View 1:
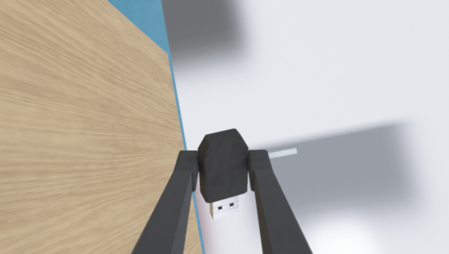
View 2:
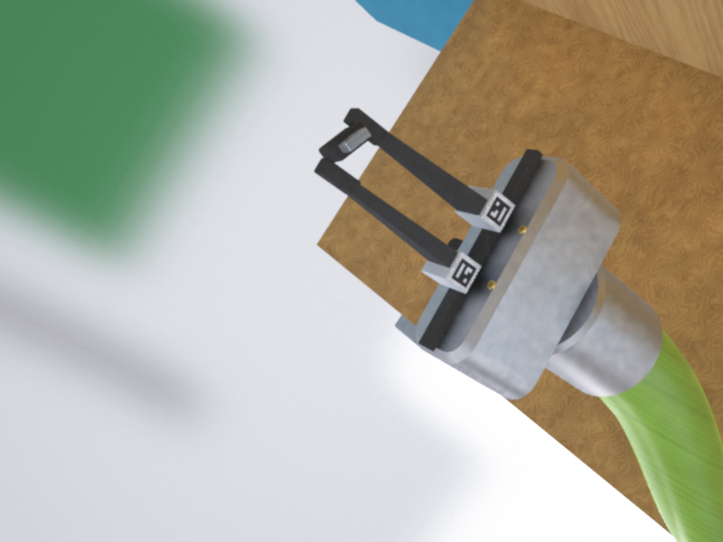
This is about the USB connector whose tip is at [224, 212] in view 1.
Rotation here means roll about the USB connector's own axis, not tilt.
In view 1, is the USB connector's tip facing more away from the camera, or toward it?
away
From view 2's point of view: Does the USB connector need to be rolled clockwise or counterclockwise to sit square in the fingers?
counterclockwise
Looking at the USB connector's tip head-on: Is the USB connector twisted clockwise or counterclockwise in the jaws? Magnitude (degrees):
clockwise, 22°
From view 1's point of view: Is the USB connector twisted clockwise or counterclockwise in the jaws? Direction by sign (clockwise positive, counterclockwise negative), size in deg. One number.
-22
